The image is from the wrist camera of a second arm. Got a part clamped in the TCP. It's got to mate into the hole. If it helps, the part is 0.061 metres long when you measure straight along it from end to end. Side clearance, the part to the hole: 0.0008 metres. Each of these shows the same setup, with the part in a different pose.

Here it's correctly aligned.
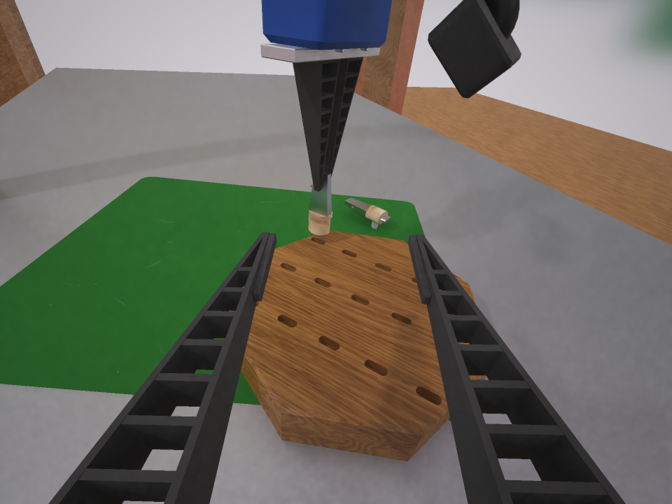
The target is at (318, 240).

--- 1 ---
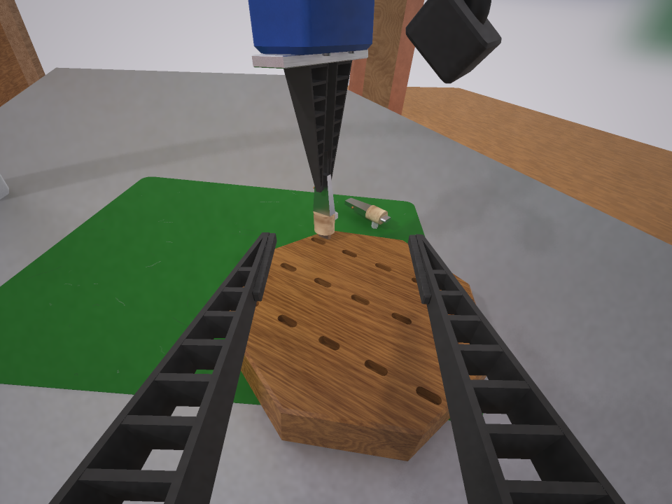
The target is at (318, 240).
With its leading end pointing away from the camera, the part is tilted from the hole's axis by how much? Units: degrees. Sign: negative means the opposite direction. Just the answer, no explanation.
-2.3
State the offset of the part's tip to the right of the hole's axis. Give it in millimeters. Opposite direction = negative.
5.7
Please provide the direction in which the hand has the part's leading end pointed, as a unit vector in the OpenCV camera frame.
[0.00, 0.82, 0.57]

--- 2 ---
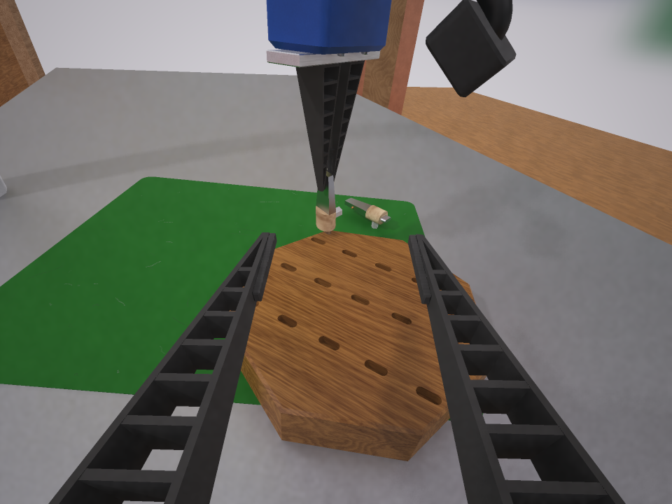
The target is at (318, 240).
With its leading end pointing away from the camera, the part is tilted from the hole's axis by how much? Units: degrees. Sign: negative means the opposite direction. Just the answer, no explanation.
6.6
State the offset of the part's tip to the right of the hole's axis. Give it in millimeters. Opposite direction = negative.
6.4
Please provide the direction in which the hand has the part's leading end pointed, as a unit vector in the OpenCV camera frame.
[-0.03, 0.73, 0.69]

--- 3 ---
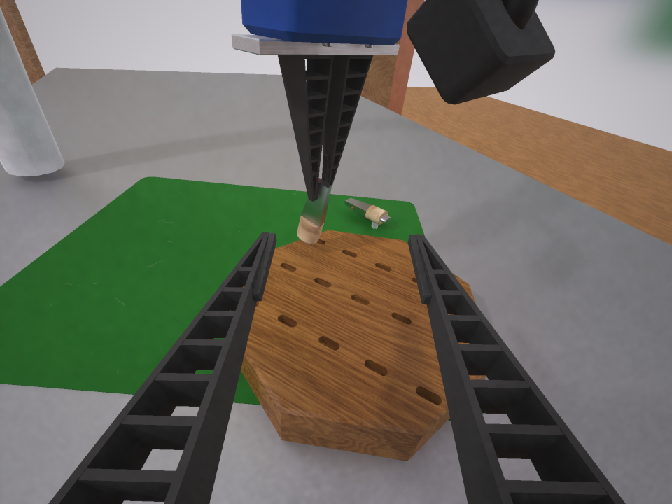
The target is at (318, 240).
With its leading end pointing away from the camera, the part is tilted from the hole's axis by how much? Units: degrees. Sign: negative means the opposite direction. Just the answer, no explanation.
9.6
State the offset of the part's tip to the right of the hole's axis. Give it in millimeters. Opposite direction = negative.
-10.5
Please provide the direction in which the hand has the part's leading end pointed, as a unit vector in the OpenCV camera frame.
[-0.27, 0.66, 0.70]

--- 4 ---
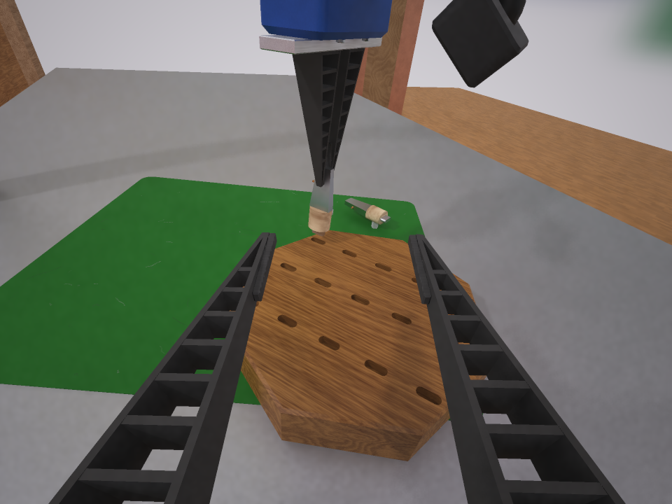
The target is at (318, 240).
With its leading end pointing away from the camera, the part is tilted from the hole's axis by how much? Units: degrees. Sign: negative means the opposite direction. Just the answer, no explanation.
-1.9
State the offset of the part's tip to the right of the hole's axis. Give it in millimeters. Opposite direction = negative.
-0.5
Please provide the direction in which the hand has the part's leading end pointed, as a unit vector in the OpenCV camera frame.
[-0.13, 0.81, 0.57]

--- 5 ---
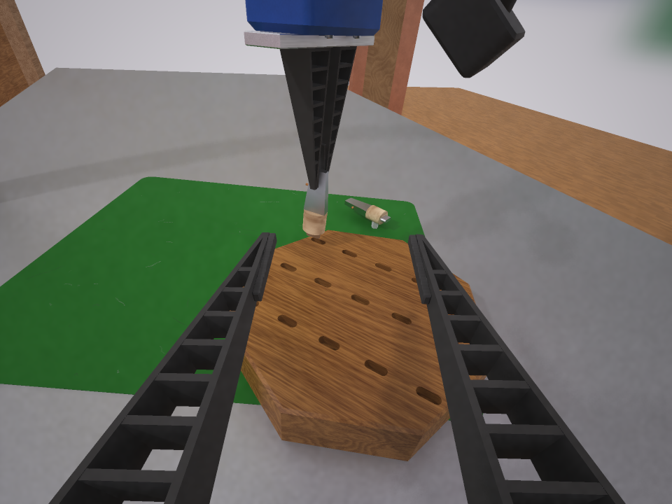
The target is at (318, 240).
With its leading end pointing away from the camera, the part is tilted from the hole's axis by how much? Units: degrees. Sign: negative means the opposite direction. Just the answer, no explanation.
1.1
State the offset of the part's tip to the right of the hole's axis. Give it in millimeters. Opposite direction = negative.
-4.8
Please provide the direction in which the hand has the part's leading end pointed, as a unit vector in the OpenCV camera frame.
[-0.13, 0.78, 0.61]

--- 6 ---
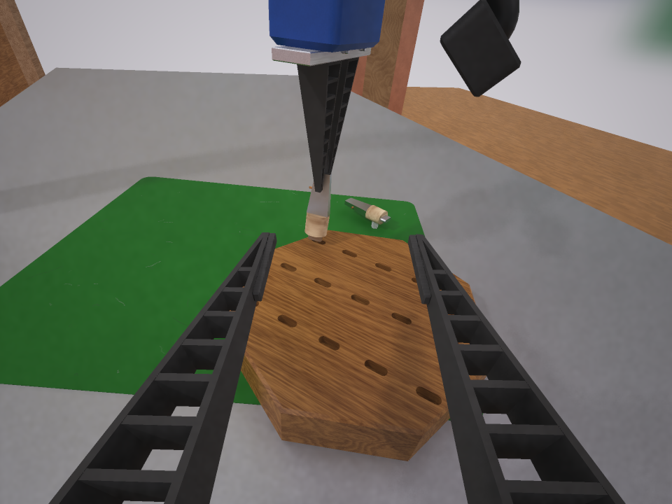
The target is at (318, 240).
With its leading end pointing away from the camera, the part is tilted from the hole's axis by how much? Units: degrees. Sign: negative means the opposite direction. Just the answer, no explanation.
-6.2
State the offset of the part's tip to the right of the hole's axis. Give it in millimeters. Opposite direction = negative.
-3.1
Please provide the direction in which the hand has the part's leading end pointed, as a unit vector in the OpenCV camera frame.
[-0.15, 0.85, 0.50]
